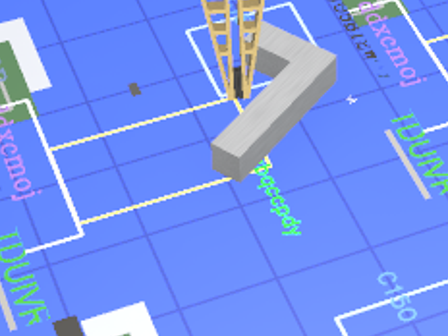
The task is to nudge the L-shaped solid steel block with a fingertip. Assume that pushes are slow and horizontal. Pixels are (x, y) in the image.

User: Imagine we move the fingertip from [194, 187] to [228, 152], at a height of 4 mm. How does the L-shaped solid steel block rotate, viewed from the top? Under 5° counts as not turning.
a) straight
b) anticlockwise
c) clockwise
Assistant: a
